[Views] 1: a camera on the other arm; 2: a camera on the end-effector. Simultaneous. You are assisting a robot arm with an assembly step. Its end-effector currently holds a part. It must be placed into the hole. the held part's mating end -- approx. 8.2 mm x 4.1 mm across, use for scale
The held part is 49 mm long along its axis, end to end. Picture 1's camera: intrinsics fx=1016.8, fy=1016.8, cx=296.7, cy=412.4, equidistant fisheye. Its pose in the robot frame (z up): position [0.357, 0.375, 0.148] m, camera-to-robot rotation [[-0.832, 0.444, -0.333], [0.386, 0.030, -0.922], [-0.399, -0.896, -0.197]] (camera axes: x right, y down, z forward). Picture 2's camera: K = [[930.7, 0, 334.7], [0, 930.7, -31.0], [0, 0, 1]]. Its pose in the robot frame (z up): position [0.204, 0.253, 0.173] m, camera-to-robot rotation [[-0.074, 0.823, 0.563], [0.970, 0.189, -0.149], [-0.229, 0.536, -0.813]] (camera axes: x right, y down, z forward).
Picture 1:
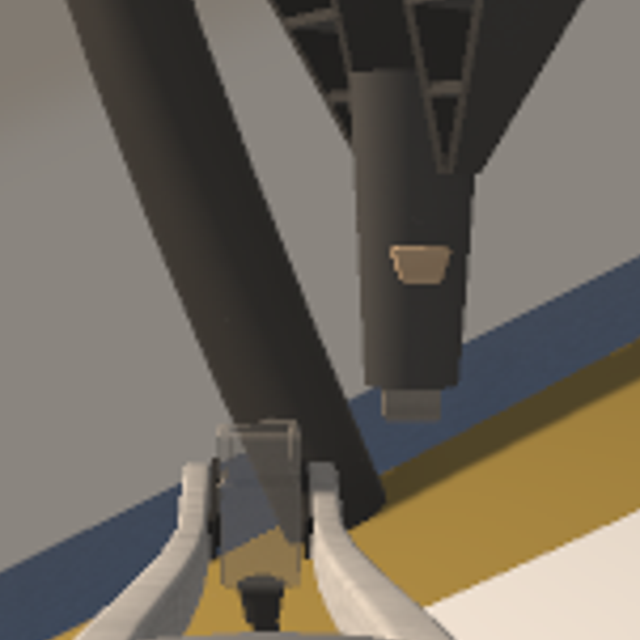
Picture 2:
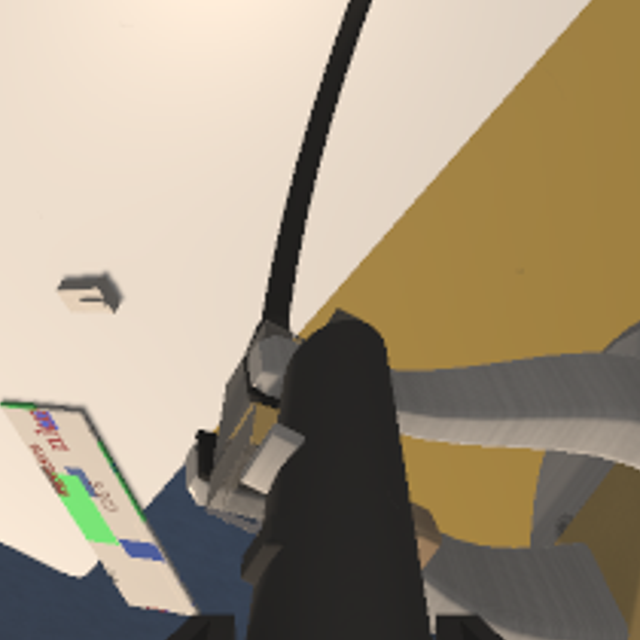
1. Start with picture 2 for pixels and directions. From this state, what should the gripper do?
Move the part 7.7 mm left and 20.7 mm farther from the camera. Then slide it straight in.

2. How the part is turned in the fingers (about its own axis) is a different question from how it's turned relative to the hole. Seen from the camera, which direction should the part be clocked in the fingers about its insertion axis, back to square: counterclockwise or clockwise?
counterclockwise

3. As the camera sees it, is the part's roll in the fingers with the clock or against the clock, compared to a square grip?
with the clock

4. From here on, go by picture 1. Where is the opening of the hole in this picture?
[259, 428]

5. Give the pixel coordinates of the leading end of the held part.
[410, 417]

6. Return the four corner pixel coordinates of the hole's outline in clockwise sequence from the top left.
[229, 425], [288, 424], [289, 432], [228, 433]

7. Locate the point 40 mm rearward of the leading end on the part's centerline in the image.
[414, 139]

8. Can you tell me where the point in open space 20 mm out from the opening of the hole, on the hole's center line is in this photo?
[257, 288]

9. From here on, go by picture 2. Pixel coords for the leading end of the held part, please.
[334, 342]

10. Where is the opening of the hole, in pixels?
[256, 491]

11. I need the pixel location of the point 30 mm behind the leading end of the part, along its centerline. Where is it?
[334, 584]

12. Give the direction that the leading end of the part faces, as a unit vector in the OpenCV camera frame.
[0.00, -0.24, 0.97]

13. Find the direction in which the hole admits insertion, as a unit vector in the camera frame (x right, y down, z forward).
[0.00, -0.24, 0.97]

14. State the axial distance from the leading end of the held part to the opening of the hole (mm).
0.8 mm

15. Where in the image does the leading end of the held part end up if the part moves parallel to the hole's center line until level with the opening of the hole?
[334, 338]

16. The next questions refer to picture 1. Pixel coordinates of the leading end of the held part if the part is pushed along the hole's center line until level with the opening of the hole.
[410, 423]

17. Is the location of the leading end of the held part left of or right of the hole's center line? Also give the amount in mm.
right, 21.7 mm

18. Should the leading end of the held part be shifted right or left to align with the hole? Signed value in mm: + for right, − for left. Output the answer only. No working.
-21.7

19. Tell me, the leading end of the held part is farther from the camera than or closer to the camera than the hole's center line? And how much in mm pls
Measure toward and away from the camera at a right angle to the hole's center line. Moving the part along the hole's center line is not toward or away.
farther, 3.8 mm

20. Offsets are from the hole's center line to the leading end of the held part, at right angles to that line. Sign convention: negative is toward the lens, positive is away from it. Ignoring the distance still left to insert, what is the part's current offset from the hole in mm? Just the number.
3.8
